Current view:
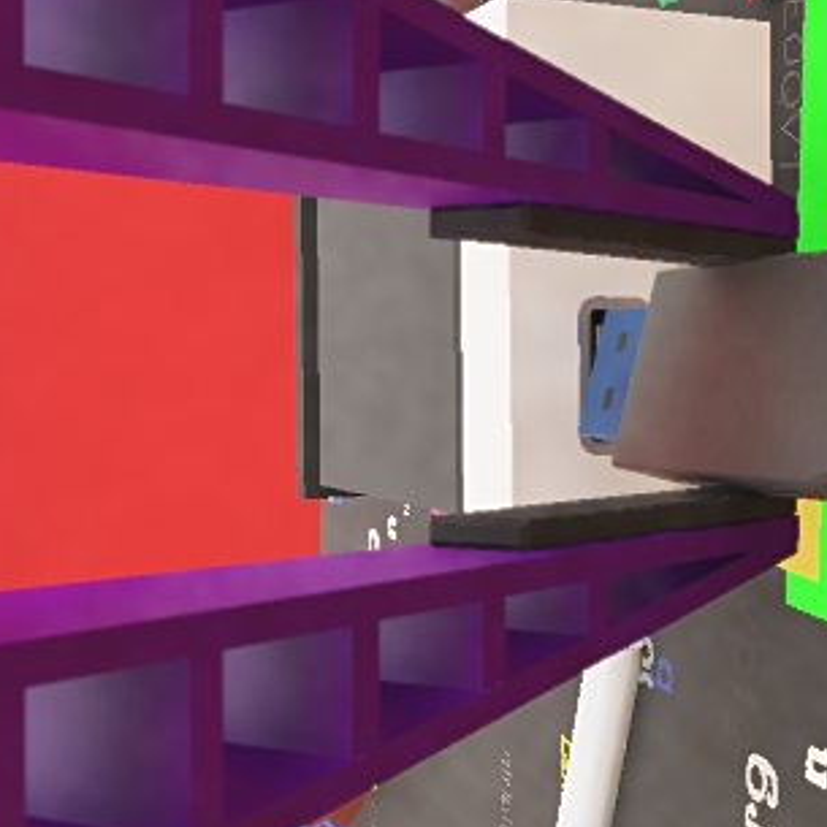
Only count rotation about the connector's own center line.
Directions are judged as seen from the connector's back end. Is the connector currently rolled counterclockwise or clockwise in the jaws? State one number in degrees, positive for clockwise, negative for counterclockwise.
15
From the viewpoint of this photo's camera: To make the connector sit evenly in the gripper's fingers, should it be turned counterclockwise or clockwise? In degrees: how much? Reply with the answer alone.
Counterclockwise, 15 deg
